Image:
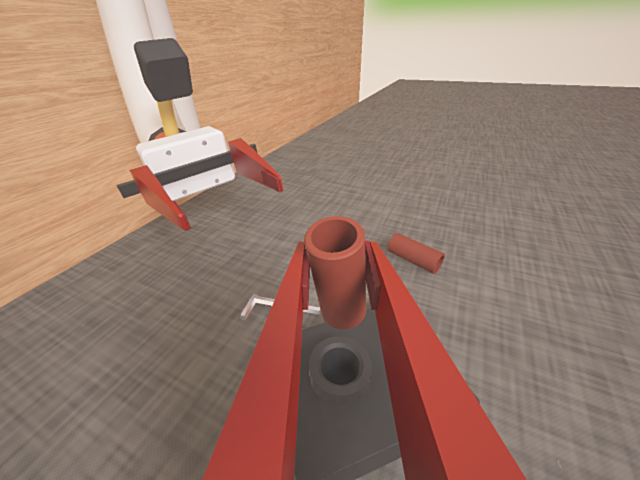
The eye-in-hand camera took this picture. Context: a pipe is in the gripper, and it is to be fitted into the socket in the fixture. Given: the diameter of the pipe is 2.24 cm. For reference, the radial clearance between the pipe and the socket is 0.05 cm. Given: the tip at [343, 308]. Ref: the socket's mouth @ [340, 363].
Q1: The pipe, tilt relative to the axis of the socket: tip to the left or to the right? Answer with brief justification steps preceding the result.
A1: Tip at [343, 308]
50 mm back along its center line: [334, 238]
If it were straight, that would be at [346, 223]
The difference has a component of 11.5 px to the left
At about 2.63 px/mm, that's 11.5 / 2.63 = 4.4 mm
Its back end leans asin(4.4 / 50) = 5° that way, so its tip points to the right
Final answer: right
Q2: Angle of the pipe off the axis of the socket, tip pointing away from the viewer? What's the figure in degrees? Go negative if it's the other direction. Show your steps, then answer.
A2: If it were straight, the pipe would be seen about 41° from end-on
It's seen about 31° from end-on
Its back end leans 41 - 31 = 10° toward the viewer, so its tip points away from the viewer
Final answer: +10
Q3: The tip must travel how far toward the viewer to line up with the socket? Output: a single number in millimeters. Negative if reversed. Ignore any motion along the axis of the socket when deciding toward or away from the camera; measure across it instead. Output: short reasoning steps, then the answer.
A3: Tip at [343, 308], socket at [340, 363]
Gap along the axis ≈ 45.7 mm
Pushed straight in, it lands at [341, 360]
Its miss has a component of 3.1 px away from the viewer
Scale that way ≈ 1.59 px/mm
Offset = 3.1 / 1.59 = 1.9 mm
Final answer: +1.9
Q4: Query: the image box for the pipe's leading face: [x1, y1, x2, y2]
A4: [320, 289, 366, 329]
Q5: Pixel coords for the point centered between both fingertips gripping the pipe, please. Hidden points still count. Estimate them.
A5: [336, 251]
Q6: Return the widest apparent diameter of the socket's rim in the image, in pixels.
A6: 40 px
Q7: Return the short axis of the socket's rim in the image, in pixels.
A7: 37 px
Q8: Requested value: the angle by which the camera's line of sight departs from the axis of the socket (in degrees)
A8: 31°
